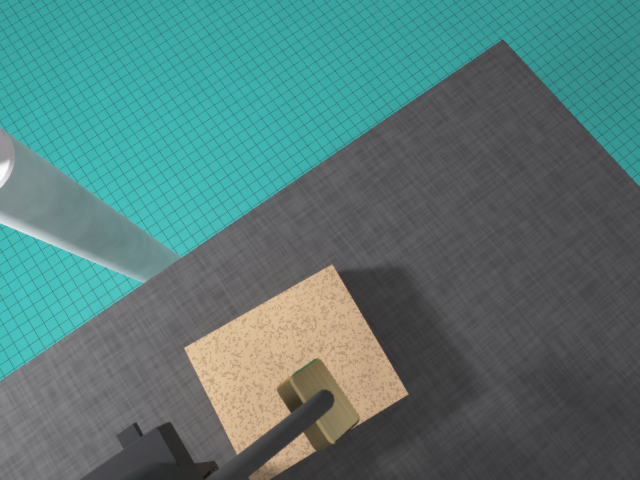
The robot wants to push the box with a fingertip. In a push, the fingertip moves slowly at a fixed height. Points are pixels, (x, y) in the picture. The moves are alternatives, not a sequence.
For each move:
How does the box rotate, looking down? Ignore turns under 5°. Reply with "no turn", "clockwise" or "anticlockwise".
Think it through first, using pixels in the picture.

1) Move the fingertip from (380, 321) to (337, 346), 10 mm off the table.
Center of mass: (296, 370)
Looking along the push, its line passes 1 mm left of the center of mass.
That leaves almost no lever to turn it.
Answer: no turn

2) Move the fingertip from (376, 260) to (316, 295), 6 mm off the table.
Center of mass: (296, 370)
Looking along the push, its line passes 52 mm right of the center of mass.
Pushing on the right turns it counterclockwise.
Answer: anticlockwise
